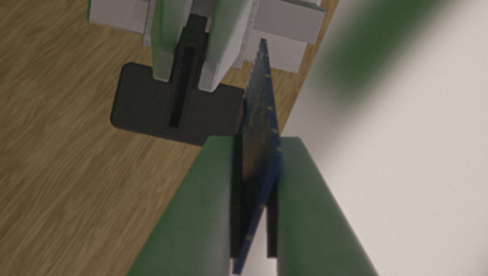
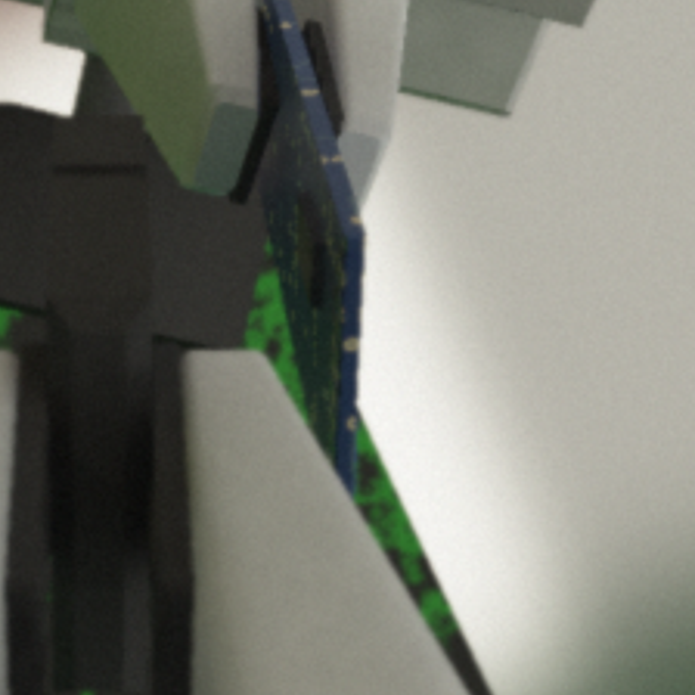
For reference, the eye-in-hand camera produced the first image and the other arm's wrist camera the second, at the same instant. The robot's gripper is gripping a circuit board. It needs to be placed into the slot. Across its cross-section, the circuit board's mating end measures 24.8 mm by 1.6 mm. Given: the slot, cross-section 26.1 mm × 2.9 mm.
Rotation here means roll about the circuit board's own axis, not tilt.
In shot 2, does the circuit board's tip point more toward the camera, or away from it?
toward

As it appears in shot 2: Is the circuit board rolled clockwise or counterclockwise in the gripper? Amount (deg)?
16 deg counterclockwise

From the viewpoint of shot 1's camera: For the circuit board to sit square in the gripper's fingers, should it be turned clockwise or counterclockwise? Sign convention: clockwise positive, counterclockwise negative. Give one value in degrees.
-16
